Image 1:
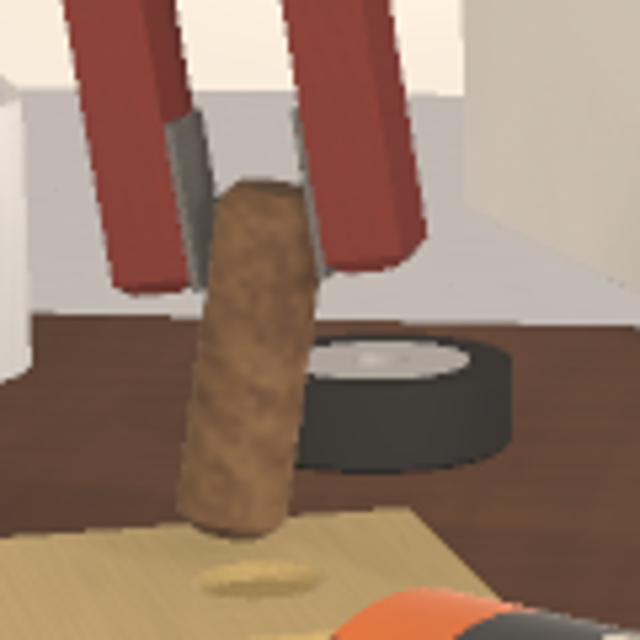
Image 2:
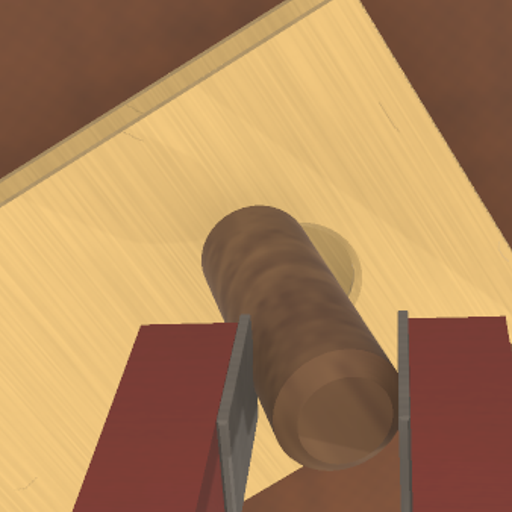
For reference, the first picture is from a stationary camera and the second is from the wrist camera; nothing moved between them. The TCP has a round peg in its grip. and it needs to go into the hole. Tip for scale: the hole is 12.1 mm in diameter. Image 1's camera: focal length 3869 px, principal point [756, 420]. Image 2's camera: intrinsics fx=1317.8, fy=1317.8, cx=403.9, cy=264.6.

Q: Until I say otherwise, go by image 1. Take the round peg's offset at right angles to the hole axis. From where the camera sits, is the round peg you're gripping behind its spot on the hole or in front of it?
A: Behind
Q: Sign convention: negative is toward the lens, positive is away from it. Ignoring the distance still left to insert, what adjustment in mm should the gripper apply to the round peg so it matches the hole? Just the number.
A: -6.9
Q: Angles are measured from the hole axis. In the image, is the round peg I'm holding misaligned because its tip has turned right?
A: No
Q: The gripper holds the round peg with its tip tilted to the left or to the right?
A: The tip is tilted to the left.
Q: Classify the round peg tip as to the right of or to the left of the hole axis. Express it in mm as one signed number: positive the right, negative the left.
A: -2.8
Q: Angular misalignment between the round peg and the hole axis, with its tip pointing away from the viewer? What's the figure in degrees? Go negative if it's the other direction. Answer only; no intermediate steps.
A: 2
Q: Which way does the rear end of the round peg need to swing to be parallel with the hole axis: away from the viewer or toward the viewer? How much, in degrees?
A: 2° away
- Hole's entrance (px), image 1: [259, 580]
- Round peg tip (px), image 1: [229, 528]
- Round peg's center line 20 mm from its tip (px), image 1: [255, 339]
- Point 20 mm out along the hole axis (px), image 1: [254, 385]
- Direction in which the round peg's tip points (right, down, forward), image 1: [-0.16, 0.96, 0.24]
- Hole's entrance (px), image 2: [299, 281]
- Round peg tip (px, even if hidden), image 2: [252, 250]
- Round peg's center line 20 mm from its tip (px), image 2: [298, 335]
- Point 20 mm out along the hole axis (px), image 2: [317, 371]
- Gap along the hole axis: 3.6 mm
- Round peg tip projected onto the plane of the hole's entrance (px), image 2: [250, 236]
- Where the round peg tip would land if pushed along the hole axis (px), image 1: [230, 563]
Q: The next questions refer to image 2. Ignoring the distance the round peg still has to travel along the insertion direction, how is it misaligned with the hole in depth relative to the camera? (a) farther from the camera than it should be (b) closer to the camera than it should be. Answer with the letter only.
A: b
